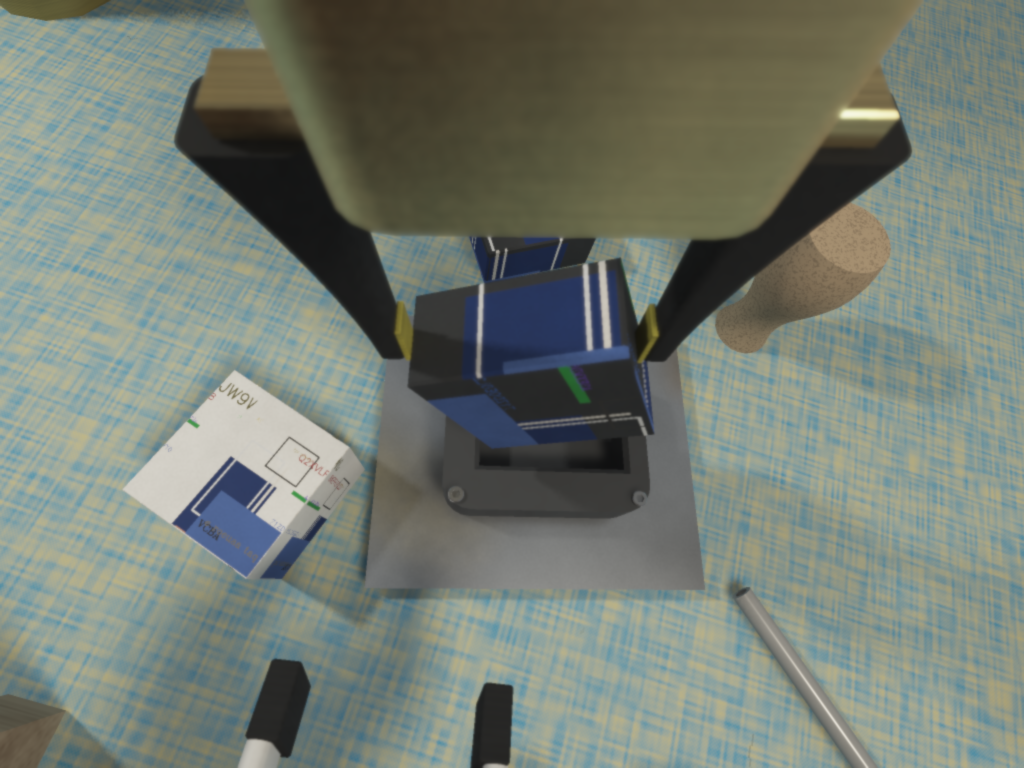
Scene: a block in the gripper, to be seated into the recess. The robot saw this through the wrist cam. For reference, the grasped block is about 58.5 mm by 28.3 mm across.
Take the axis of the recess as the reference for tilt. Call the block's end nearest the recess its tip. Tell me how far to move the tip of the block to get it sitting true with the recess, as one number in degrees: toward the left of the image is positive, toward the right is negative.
26°

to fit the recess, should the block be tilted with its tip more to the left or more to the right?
left

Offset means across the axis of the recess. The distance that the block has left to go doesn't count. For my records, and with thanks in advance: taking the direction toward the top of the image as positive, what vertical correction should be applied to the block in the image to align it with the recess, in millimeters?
-1 mm

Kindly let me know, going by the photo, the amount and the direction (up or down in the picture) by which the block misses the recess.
Up, 1 mm

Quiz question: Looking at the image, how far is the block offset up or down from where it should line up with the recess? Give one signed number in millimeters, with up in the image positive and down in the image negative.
+1 mm

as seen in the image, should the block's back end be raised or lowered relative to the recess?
it should be lowered.
